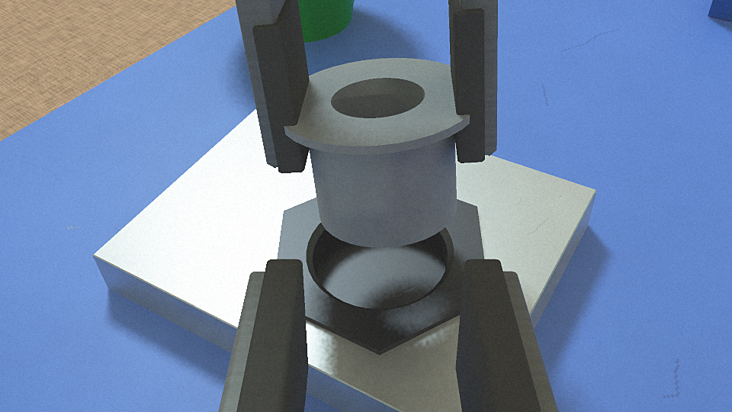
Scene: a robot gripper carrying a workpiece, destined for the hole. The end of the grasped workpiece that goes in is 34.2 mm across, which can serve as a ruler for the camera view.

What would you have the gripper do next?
Swing the workpiece's top 3° to the right and 12° toward the viewer, pivoting on its leading end. Shift the workpiece 3 mm to the left. Then slide it straight in.

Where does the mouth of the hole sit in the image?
(379, 250)

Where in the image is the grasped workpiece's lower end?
(387, 206)

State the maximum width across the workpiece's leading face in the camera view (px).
137 px

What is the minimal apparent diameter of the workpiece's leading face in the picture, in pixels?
75 px

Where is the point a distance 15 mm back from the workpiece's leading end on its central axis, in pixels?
(382, 153)

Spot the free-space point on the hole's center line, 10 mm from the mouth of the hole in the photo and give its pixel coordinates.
(378, 224)

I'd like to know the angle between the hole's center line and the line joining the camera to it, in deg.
42°

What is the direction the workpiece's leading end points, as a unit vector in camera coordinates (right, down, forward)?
[0.09, 0.83, 0.54]

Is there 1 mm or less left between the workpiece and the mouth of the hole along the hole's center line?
No

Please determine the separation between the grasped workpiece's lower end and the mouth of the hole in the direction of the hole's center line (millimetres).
16 mm

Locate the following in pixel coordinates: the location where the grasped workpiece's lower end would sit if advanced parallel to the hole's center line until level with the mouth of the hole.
(389, 249)

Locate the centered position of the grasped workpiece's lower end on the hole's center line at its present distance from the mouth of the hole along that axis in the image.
(377, 207)
